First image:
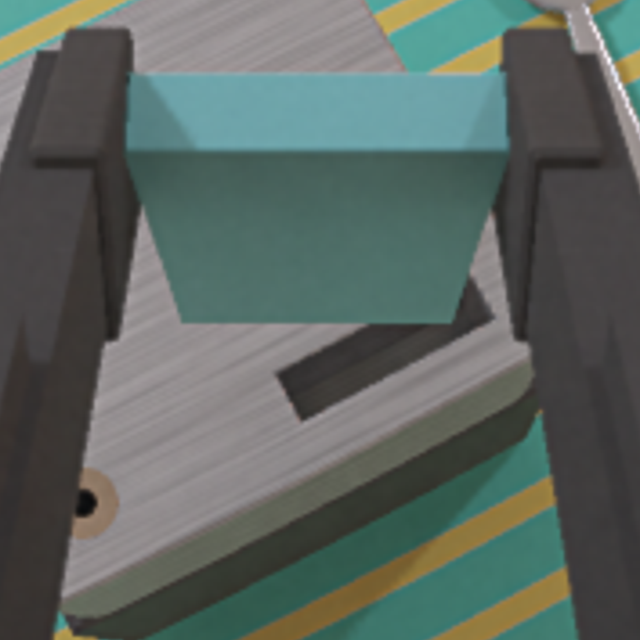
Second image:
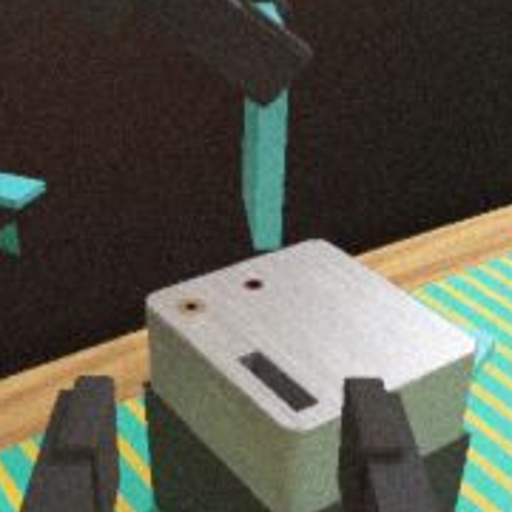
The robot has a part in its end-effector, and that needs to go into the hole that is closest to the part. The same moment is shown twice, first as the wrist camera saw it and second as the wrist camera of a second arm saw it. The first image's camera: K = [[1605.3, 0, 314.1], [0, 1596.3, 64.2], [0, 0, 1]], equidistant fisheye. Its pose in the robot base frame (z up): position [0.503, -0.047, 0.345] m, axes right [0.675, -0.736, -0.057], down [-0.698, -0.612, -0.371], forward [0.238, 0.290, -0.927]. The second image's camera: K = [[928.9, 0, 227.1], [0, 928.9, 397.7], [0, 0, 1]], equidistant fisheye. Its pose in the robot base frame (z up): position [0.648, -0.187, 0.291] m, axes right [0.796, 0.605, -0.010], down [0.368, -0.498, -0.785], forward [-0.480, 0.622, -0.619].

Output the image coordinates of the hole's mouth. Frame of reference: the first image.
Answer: (386, 346)
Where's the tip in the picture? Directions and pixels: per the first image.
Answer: (316, 295)
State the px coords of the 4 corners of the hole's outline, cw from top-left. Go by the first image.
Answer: (274, 373), (468, 270), (496, 318), (301, 422)
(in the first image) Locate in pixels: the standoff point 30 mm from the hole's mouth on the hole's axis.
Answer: (382, 293)
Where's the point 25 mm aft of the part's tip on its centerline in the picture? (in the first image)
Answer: (316, 226)
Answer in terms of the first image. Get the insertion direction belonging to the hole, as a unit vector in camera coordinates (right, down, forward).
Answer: [0.06, 0.37, 0.93]
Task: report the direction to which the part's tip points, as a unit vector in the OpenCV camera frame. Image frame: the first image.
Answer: [0.00, 0.39, 0.92]
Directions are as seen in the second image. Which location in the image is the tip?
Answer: (260, 220)
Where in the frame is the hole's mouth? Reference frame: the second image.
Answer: (276, 379)
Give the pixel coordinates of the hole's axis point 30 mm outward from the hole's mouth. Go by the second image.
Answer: (278, 286)
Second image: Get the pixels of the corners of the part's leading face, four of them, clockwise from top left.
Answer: (242, 194), (265, 193), (280, 249), (254, 249)
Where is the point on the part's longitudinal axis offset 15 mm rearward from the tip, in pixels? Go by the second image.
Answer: (262, 168)
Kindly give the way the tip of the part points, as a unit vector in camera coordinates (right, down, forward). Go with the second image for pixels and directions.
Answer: [-0.01, 0.75, 0.66]
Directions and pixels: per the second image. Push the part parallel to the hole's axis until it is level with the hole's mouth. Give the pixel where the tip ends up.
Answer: (258, 366)
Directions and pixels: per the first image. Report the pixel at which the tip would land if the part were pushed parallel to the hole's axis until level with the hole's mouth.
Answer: (336, 376)
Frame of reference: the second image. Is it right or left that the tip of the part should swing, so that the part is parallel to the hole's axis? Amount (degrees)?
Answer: 1° right
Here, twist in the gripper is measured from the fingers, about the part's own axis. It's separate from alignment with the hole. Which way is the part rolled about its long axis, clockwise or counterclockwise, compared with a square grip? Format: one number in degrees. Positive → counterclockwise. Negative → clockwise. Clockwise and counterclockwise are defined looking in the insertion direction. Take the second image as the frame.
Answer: 0
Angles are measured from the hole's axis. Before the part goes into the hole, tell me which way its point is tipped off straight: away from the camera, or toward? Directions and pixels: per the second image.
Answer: Away
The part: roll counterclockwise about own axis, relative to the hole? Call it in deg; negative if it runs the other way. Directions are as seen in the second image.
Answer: -28
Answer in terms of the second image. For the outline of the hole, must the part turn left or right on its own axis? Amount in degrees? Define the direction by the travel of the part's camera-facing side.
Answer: 28° right
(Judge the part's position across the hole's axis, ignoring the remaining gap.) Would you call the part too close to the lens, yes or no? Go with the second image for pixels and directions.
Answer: No
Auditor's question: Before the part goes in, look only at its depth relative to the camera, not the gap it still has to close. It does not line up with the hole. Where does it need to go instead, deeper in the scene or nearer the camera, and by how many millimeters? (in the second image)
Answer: Nearer the camera, 6 mm
